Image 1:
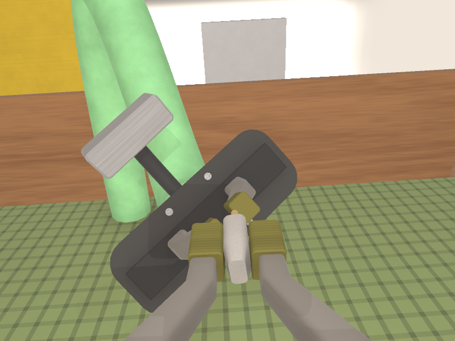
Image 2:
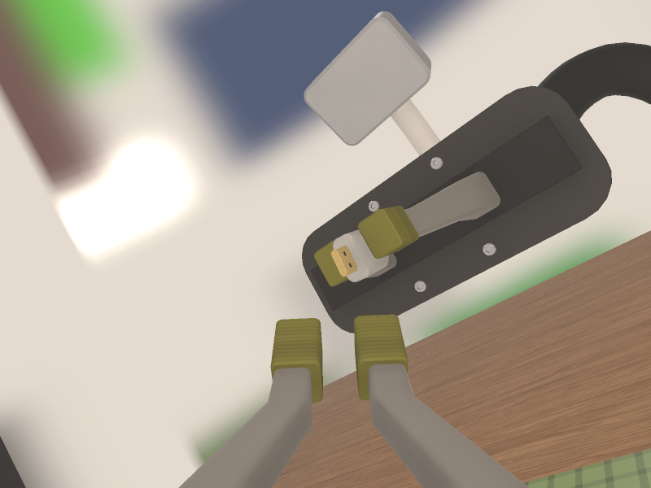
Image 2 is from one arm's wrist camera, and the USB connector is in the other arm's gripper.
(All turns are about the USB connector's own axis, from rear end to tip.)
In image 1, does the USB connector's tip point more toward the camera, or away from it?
away
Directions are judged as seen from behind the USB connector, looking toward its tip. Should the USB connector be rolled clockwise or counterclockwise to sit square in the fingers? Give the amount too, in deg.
clockwise, 5°
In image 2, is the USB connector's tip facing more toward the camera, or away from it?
toward
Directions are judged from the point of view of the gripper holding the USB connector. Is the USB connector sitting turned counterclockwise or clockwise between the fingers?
counterclockwise
